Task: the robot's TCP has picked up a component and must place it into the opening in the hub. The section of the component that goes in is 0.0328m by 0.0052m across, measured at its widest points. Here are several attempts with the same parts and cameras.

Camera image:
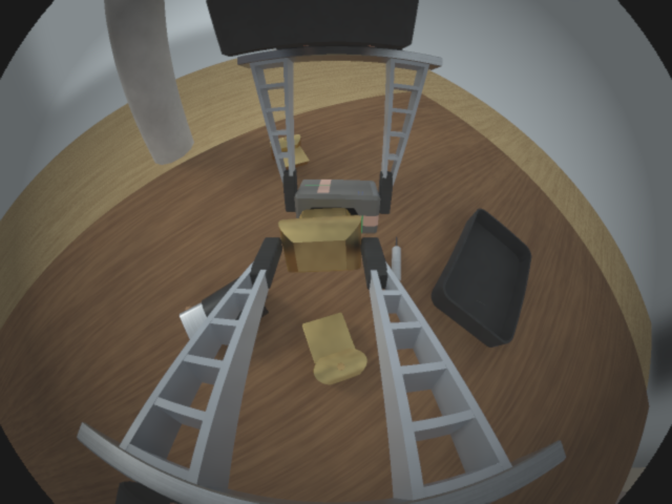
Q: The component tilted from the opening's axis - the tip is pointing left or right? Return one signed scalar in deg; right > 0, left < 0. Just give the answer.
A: -2
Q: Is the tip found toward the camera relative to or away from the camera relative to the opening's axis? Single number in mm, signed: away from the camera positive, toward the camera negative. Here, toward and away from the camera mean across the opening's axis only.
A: 1.0
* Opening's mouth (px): (332, 211)

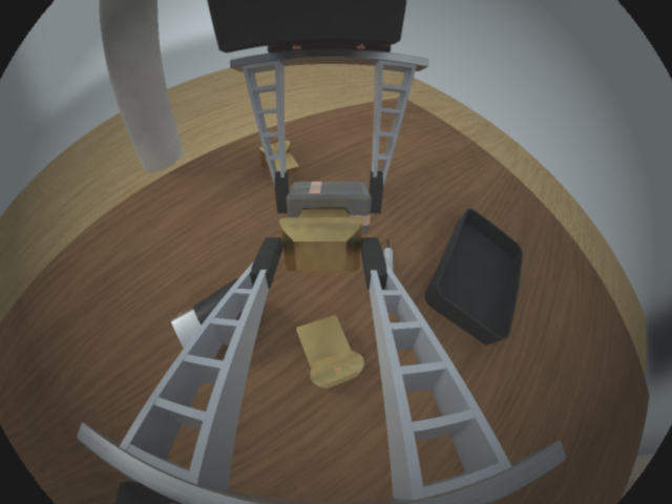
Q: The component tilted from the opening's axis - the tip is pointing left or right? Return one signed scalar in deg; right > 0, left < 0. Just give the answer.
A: 0
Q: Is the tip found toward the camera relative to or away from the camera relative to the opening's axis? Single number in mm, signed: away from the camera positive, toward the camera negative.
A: 0.0
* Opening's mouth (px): (324, 211)

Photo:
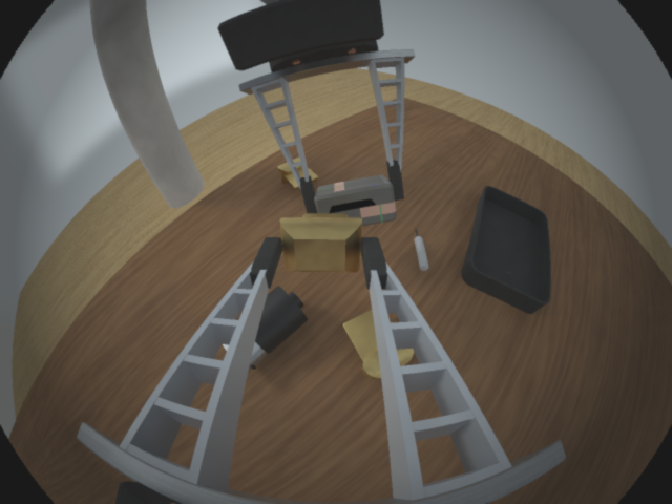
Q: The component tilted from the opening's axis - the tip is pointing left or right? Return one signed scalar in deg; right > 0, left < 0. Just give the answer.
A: 0
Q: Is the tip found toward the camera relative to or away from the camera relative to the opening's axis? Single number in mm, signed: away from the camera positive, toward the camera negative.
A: 3.6
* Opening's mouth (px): (351, 205)

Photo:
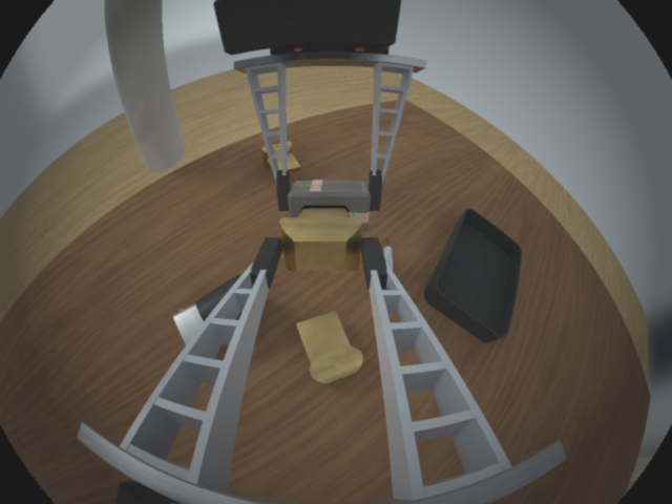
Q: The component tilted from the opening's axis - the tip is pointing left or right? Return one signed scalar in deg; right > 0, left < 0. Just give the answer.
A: 0
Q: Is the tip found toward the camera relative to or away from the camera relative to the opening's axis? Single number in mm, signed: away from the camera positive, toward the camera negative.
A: 0.0
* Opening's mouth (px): (324, 208)

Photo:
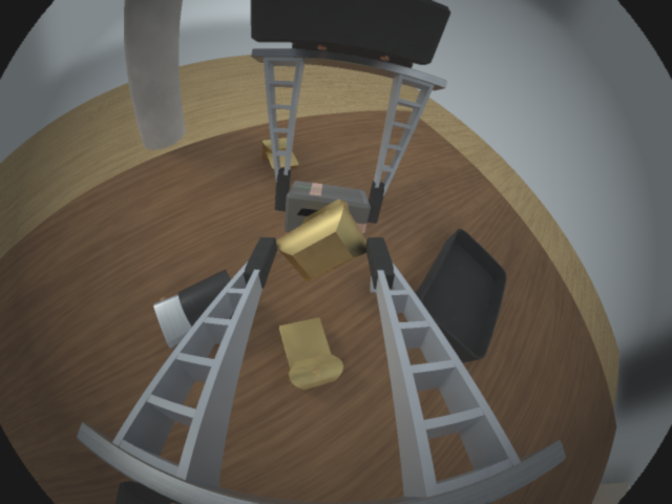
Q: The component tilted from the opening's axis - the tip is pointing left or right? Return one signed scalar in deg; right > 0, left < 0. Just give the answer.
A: -2
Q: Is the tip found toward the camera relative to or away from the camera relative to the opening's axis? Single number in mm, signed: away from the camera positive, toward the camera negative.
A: -2.2
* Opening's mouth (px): (322, 214)

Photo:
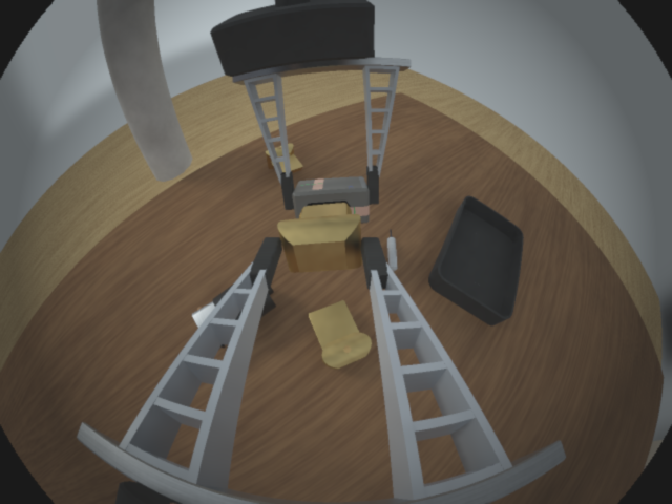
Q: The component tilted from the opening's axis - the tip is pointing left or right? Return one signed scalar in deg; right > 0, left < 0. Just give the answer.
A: 0
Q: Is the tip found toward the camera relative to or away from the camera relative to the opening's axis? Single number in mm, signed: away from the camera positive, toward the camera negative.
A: -5.7
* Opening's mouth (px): (327, 205)

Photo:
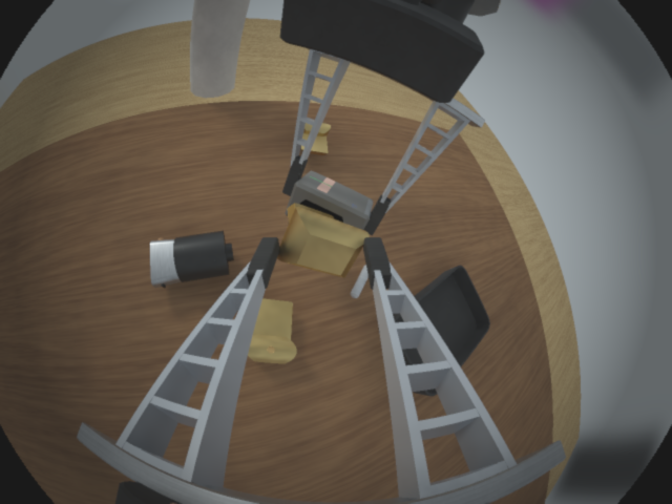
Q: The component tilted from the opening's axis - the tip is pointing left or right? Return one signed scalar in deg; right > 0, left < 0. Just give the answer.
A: -25
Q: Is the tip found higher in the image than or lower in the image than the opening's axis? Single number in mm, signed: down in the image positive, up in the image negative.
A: -2.2
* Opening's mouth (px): (322, 211)
